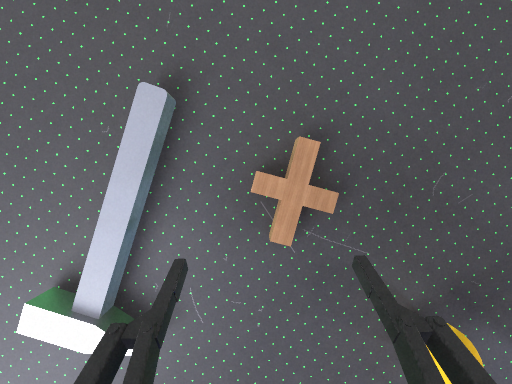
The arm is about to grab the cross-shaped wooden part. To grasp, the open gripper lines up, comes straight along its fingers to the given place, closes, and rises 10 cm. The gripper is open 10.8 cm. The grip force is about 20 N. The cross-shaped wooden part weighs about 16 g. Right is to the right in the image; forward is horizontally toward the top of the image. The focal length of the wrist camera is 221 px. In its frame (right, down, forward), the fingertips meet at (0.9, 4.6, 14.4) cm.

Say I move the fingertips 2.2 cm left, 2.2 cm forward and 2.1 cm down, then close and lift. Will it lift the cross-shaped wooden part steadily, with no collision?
No.

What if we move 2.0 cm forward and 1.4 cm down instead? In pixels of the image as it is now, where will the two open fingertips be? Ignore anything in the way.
(192, 228) and (345, 226)

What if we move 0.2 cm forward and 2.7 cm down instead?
(198, 246) and (337, 244)

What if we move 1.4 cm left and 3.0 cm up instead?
(142, 287) and (352, 283)
